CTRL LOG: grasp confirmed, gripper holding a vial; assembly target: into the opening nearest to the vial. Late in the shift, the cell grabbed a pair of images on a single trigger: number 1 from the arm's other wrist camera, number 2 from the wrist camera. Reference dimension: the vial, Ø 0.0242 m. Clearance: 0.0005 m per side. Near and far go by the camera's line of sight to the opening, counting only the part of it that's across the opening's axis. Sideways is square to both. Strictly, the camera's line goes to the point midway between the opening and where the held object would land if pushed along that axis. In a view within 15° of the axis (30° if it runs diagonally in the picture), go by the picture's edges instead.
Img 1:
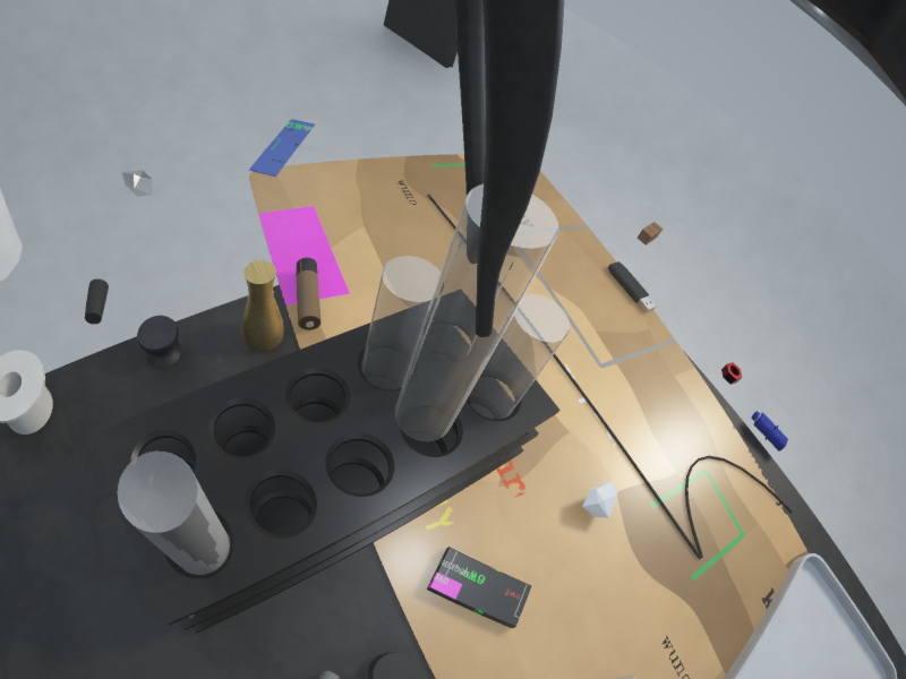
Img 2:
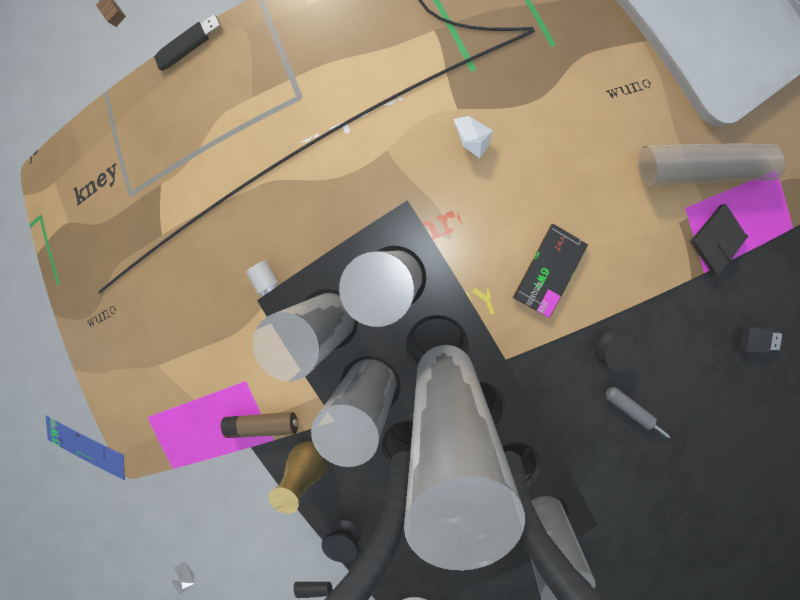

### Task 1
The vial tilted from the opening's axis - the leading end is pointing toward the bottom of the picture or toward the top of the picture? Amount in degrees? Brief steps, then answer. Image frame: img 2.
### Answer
Leading end at (445, 371)
50 mm back along its center line: (451, 416)
If it were straight, that would be at (447, 414)
The difference has a component of 2.3 px toward the bottom of the picture
At about 2.88 px/mm, that's 2.3 / 2.88 = 0.8 mm
Its tail end leans asin(0.8 / 50) = 1° that way, so its leading end points toward the top of the picture
Answer: 1° up

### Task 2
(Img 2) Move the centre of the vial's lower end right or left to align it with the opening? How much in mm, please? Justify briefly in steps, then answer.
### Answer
Leading end at (445, 371), opening at (437, 346)
Gap along the axis ≈ 16.6 mm
Pushed straight in, it lands at (444, 362)
Its miss has a component of 7.7 px right
Scale that way ≈ 2.15 px/mm
Offset = 7.7 / 2.15 = 3.6 mm
Answer: 3.6 mm left

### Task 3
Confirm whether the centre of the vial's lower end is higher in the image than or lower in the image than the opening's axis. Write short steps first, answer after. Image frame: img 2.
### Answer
Leading end at (445, 371), opening at (437, 346)
Gap along the axis ≈ 16.6 mm
Pushed straight in, it lands at (444, 362)
Its miss has a component of 15.7 px toward the bottom of the picture
Scale that way ≈ 2.09 px/mm
Offset = 15.7 / 2.09 = 7.5 mm
Answer: lower

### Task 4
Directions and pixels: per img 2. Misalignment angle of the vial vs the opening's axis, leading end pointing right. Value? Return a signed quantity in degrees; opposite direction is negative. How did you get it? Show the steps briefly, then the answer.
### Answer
Leading end at (445, 371)
50 mm back along its center line: (451, 416)
If it were straight, that would be at (447, 414)
The difference has a component of 4.0 px right
At about 3.12 px/mm, that's 4.0 / 3.12 = 1.3 mm
Its tail end leans asin(1.3 / 50) = 1° that way, so its leading end points left
Answer: -1
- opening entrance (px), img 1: (431, 427)
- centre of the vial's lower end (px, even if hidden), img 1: (423, 415)
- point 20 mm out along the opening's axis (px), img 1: (442, 405)
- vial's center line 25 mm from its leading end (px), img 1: (436, 385)
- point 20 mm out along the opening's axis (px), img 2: (437, 356)
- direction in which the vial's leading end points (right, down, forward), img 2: [0.07, -0.13, 0.99]
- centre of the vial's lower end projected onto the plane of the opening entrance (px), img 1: (415, 433)
